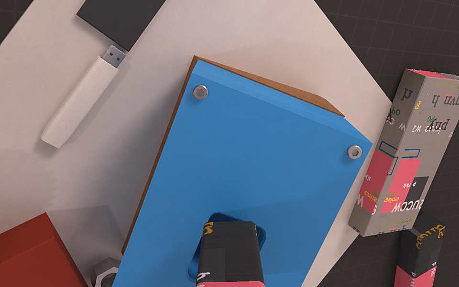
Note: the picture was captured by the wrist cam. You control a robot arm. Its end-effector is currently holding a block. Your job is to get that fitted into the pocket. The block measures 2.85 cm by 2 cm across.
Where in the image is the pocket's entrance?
[225, 254]

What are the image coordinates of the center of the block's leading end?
[230, 256]

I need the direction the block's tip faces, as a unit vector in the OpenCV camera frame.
[0.00, -0.21, 0.98]

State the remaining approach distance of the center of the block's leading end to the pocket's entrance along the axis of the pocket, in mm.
9.3 mm

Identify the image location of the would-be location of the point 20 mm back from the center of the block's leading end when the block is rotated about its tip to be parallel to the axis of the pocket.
[230, 286]

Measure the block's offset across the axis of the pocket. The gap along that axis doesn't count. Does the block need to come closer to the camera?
No.

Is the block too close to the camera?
Yes.

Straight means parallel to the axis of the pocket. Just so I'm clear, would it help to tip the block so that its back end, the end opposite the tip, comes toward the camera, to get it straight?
No

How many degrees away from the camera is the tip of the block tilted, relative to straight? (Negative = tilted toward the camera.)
4°

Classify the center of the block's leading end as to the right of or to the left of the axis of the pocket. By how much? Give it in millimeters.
right, 1.9 mm

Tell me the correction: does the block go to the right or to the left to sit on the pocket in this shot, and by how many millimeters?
To the left, 1.9 millimeters

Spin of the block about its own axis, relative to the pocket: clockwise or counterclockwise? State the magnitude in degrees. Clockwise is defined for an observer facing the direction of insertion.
counterclockwise, 23°

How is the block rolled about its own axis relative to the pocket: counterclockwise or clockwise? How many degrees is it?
counterclockwise, 23°
